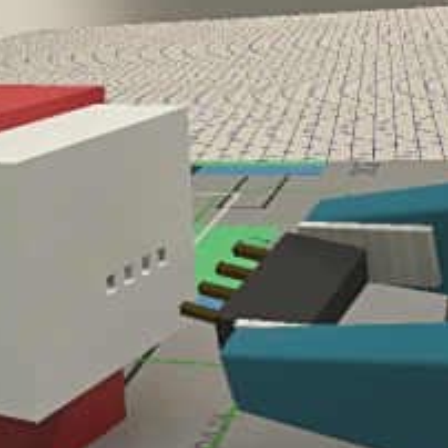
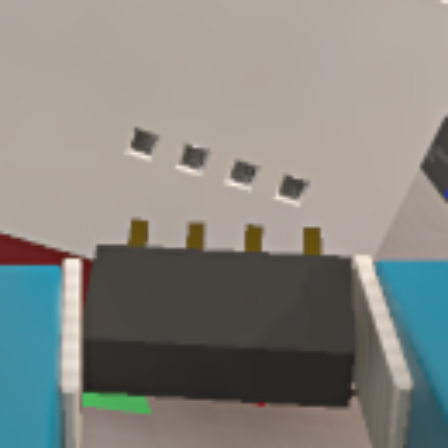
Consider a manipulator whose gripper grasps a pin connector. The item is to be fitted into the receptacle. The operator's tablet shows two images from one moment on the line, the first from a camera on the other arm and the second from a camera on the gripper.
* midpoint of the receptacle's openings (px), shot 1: [138, 269]
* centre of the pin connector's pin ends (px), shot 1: [209, 277]
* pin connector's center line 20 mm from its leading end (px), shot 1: [335, 309]
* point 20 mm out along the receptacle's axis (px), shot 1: [258, 282]
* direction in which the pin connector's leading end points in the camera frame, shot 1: [-0.79, -0.20, 0.58]
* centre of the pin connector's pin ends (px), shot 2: [225, 230]
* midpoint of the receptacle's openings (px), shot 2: [218, 167]
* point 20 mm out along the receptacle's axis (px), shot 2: [232, 276]
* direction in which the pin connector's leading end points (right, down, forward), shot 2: [0.13, -0.56, 0.82]
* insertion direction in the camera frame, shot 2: [0.03, -0.50, 0.86]
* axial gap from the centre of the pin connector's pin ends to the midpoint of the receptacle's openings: 0.0121 m
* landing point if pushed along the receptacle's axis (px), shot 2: [217, 167]
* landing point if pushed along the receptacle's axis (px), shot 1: [138, 269]

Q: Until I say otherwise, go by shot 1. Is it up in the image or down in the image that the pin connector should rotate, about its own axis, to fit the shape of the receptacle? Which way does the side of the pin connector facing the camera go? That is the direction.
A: up

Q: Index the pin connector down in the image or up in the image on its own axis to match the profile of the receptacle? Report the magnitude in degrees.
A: up, 20°

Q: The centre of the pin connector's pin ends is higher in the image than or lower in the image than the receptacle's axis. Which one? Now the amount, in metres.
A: lower, 0.0001 m

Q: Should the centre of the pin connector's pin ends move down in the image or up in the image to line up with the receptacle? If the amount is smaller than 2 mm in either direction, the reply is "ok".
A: ok

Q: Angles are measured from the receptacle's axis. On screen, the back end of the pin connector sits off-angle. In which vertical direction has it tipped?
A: Down

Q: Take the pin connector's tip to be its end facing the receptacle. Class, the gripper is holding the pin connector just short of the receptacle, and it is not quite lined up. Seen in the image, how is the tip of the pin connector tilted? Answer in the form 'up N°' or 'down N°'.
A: up 7°
